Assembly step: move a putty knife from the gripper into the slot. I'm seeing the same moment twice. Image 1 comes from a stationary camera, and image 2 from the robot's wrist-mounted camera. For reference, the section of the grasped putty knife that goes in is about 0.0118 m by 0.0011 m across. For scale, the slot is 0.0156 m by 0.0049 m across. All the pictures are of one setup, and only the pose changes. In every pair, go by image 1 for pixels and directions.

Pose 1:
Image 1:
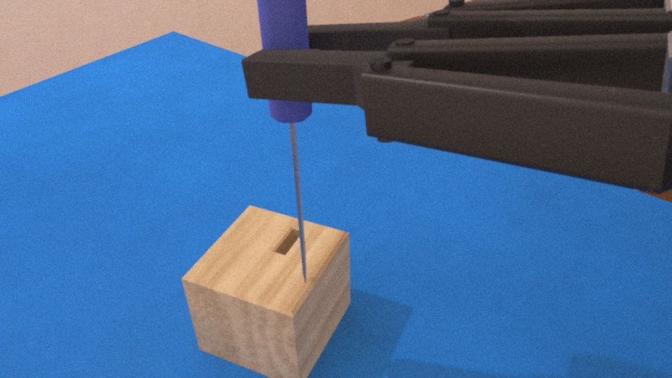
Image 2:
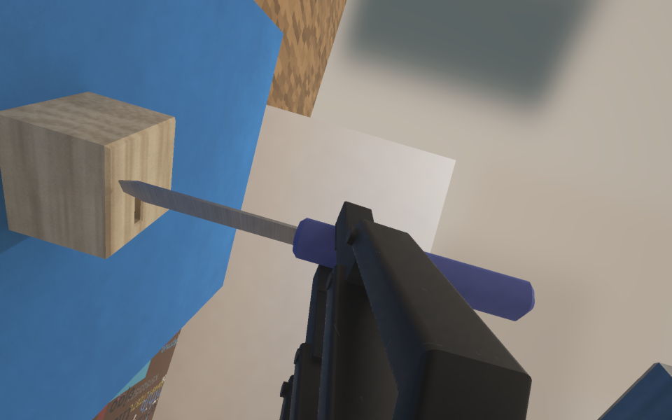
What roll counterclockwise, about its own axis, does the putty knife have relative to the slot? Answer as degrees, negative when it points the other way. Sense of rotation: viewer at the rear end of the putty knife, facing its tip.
+27.1
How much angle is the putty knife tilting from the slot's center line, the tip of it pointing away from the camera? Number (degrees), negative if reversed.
+0.7
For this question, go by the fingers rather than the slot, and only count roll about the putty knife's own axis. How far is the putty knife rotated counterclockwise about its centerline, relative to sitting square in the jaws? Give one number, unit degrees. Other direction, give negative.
+27.5
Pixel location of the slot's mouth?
(289, 240)

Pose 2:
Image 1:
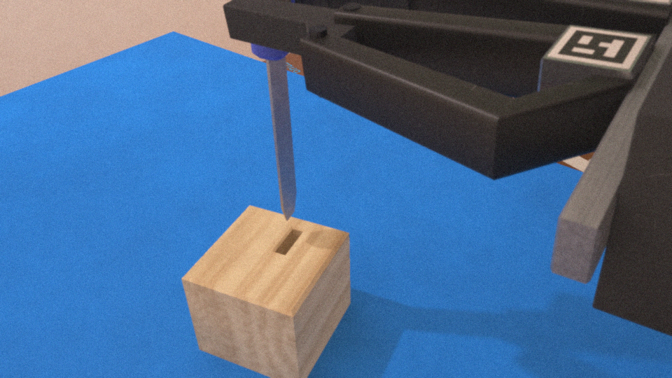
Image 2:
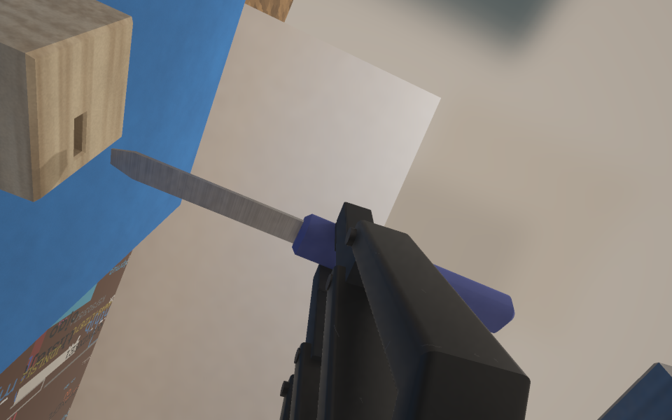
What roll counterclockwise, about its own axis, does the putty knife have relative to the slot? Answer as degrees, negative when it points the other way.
+2.6
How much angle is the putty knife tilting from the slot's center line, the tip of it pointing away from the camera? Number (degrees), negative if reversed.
0.0
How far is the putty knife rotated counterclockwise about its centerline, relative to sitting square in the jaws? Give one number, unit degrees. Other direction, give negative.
+12.3
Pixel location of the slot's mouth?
(289, 240)

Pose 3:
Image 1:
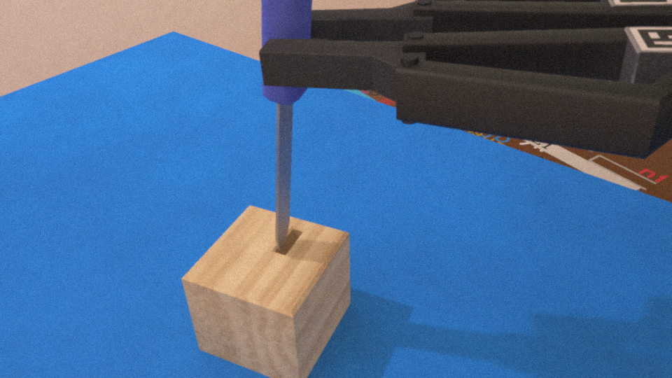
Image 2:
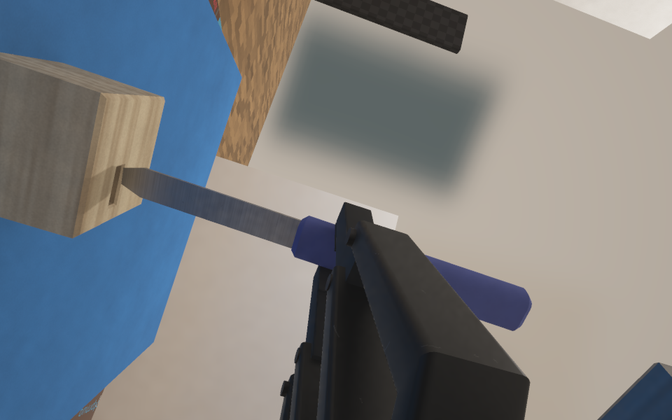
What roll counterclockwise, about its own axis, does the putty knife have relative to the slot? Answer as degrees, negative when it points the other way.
+5.8
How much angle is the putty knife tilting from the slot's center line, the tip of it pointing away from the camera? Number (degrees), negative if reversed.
+4.4
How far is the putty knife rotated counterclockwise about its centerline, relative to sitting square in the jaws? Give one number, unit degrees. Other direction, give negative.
-6.9
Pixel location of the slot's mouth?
(289, 240)

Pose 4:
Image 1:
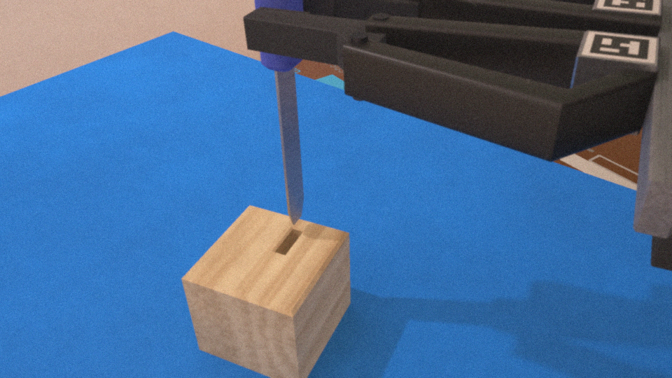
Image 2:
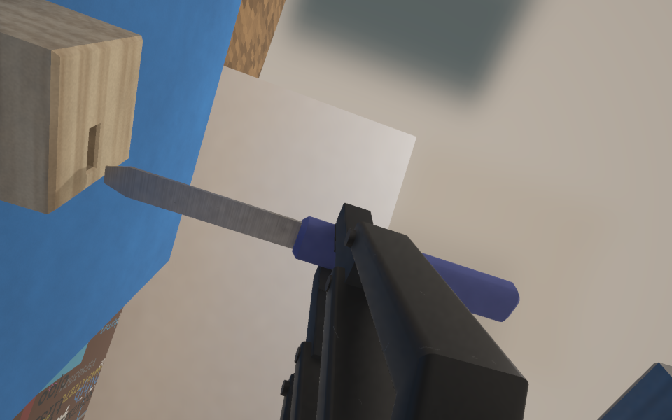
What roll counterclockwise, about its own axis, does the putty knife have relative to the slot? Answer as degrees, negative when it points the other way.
-0.5
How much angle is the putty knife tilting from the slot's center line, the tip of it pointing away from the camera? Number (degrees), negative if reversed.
0.0
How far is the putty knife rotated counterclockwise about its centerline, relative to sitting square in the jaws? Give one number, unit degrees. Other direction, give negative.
0.0
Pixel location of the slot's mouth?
(289, 240)
